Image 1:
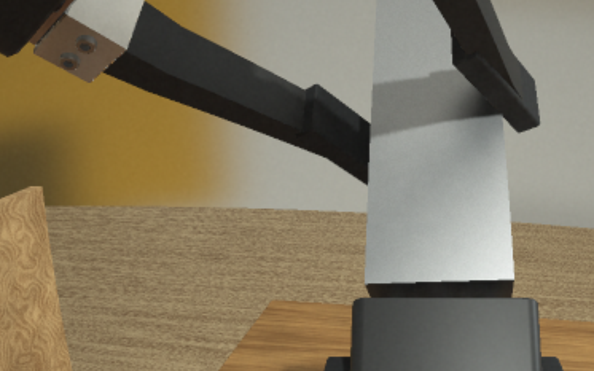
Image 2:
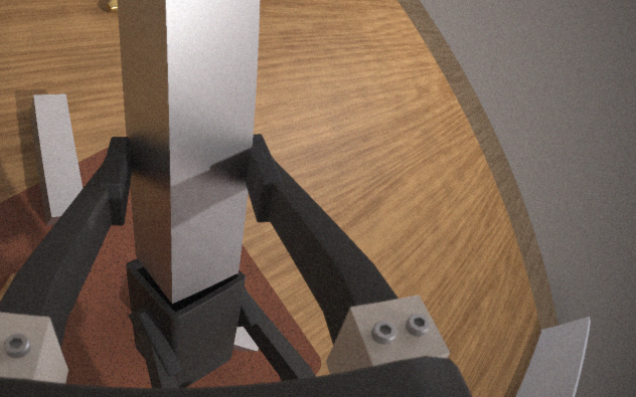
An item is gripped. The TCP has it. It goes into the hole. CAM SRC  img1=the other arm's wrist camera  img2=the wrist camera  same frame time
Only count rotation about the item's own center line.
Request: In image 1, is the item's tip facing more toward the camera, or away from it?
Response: toward
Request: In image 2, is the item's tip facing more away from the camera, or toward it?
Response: away
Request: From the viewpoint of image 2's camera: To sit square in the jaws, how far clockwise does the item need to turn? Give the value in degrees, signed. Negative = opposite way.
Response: +29.7
